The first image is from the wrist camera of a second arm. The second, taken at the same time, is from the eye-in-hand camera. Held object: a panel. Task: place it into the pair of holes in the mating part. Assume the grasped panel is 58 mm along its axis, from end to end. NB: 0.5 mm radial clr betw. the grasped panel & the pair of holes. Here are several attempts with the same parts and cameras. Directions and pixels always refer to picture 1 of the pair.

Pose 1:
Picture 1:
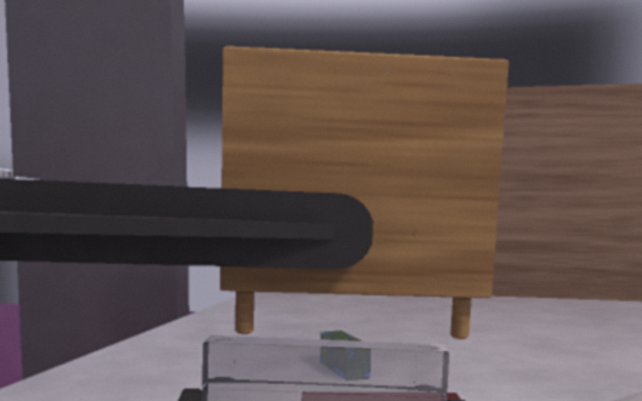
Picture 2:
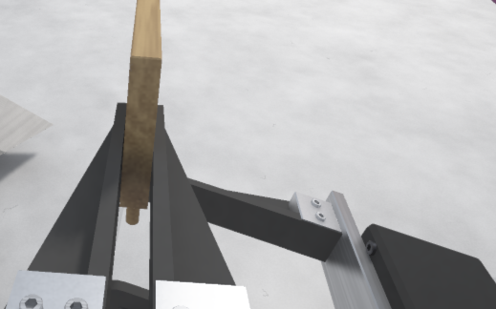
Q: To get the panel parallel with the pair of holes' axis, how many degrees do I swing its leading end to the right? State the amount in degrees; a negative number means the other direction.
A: 0.1
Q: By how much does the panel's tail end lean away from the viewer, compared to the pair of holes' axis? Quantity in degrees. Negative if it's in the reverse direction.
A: -1.4
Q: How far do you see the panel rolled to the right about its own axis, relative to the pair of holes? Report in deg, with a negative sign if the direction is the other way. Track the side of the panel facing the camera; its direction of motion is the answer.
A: 4.8
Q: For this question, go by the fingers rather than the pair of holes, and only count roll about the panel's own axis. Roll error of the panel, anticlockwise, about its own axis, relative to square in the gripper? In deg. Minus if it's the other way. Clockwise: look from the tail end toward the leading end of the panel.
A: 0.0
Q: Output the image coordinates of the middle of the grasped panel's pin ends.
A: (352, 335)
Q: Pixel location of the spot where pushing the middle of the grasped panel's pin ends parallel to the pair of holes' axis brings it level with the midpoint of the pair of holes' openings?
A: (352, 352)

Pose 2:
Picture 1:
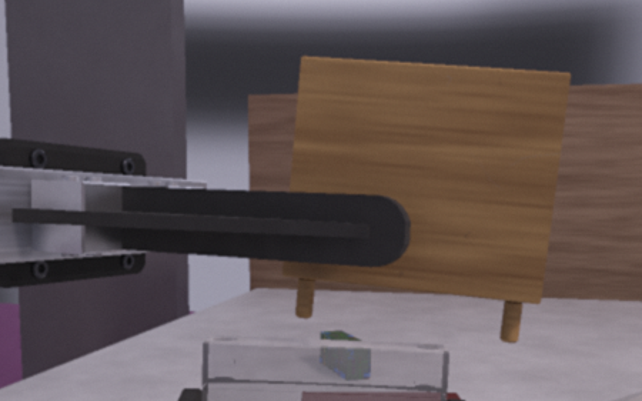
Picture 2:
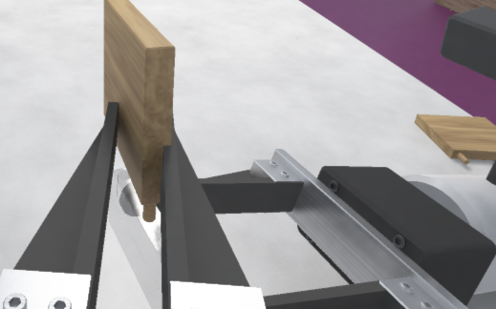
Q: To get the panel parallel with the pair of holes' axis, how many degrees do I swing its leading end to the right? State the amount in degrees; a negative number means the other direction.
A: 3.3
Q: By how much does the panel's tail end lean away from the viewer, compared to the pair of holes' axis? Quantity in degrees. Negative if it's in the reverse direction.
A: 0.4
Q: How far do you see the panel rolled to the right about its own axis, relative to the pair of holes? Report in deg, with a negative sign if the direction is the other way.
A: -8.0
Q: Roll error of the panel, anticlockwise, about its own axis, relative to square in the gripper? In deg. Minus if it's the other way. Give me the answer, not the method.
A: 16.5
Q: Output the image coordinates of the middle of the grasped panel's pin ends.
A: (403, 329)
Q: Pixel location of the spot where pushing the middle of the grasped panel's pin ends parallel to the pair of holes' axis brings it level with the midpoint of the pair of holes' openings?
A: (402, 345)
